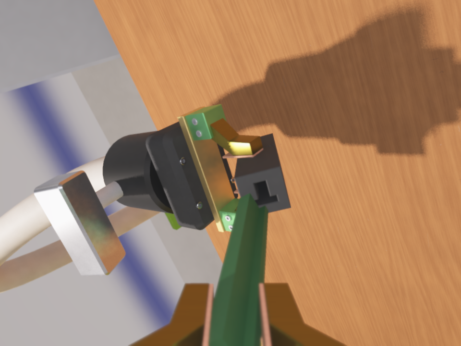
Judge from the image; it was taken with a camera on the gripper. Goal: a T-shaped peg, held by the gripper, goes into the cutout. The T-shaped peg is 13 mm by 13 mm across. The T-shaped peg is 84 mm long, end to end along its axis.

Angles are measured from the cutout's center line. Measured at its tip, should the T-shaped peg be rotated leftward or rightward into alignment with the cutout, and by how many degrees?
Leftward, 4.1°

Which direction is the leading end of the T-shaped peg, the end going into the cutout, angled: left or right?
right

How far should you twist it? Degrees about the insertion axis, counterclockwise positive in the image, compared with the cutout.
-14.2

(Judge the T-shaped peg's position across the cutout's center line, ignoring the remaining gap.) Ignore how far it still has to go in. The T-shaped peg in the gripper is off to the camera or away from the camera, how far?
Away from the camera, 3.4 mm.

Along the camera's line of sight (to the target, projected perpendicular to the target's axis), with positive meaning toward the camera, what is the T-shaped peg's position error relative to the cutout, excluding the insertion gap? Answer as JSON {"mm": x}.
{"mm": -3.4}

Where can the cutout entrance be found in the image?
(263, 193)

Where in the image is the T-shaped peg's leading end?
(251, 205)

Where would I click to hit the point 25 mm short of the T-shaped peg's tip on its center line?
(246, 232)

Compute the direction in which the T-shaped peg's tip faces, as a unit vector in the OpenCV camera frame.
[0.14, -0.37, 0.92]

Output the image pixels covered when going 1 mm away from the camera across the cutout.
1.7

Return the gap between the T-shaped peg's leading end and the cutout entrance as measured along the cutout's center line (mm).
7.1

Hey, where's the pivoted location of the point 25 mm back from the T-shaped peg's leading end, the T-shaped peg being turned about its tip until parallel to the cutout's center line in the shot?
(250, 232)

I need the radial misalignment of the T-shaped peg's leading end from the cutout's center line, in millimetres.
7.2

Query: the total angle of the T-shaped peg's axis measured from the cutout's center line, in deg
4.1
